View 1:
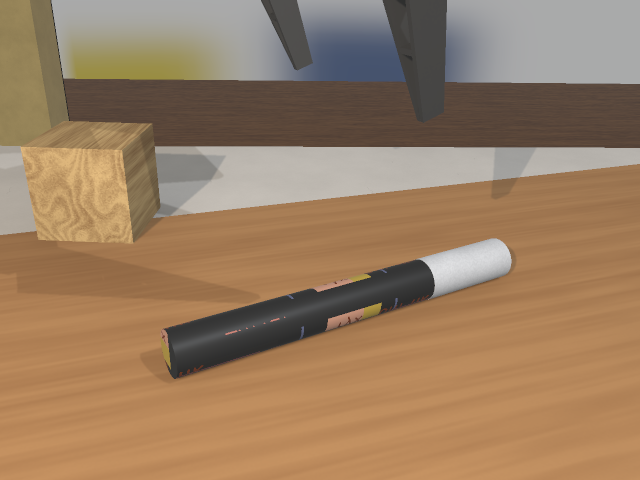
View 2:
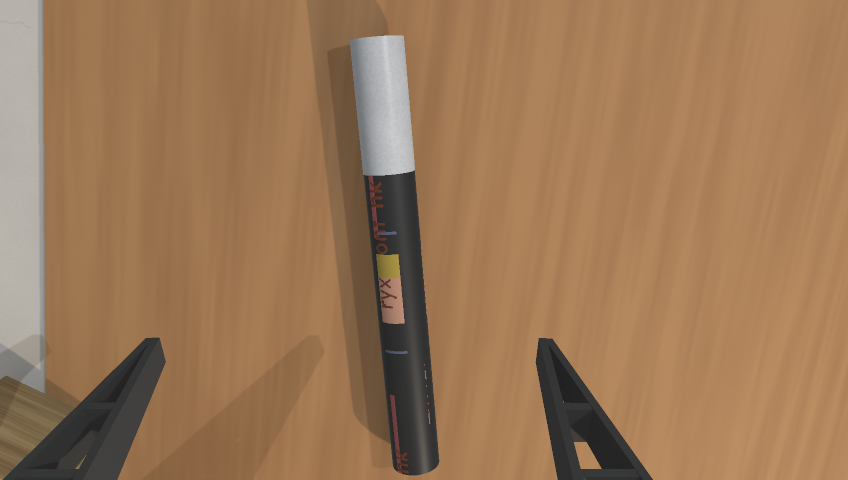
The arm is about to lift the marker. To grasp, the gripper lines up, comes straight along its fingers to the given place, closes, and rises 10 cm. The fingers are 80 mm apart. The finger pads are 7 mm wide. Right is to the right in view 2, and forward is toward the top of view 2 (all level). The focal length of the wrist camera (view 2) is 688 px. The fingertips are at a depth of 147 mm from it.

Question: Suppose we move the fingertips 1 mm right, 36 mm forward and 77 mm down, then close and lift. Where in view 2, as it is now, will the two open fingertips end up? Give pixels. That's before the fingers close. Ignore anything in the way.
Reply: [247, 150] and [503, 151]

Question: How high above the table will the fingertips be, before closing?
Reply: 6 mm

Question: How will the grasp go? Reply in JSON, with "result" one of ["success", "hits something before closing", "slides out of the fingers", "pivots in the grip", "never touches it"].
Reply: {"result": "success"}
